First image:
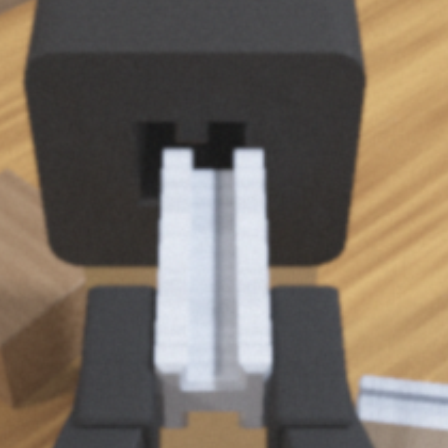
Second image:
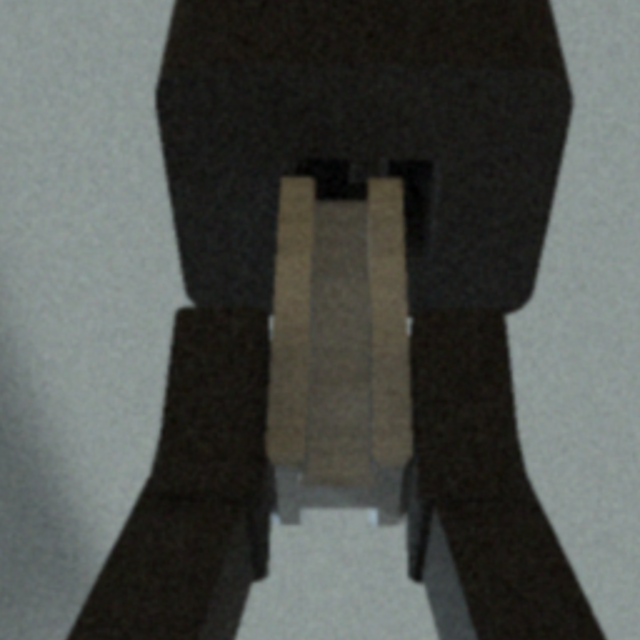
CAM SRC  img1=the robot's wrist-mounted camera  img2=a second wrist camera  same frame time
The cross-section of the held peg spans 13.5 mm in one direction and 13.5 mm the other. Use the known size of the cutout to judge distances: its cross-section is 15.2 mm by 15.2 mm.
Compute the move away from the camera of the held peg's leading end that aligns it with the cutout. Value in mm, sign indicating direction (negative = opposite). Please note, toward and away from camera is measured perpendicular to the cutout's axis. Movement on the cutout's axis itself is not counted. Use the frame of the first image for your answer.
-1.2
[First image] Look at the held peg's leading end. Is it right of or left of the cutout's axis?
Right
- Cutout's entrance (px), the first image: (192, 165)
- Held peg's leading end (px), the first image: (213, 181)
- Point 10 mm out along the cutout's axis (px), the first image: (191, 215)
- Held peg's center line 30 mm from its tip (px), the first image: (213, 349)
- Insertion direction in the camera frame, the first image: [0.00, -0.73, 0.68]
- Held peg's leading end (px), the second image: (341, 214)
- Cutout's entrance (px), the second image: (366, 210)
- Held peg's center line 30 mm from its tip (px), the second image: (339, 430)
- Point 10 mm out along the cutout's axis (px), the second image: (367, 273)
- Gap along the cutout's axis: 2.0 mm
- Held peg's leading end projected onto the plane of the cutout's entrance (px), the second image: (341, 202)
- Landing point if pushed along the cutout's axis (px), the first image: (213, 171)
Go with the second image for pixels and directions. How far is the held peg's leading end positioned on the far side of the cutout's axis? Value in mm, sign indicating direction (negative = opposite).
-1.3
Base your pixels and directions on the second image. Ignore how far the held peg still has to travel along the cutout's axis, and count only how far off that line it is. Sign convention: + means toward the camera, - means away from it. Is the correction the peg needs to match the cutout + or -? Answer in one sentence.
The correction is -.
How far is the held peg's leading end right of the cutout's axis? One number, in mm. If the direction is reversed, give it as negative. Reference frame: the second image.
-3.0
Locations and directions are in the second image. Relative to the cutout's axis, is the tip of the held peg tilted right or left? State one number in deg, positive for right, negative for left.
0
